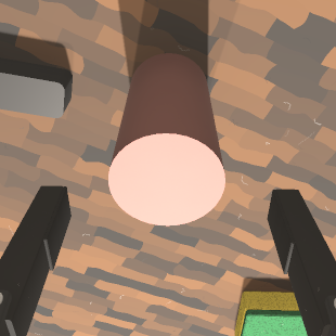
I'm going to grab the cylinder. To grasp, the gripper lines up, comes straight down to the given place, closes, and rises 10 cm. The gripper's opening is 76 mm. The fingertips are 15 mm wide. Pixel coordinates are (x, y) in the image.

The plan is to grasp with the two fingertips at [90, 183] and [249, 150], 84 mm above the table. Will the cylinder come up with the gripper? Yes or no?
Yes
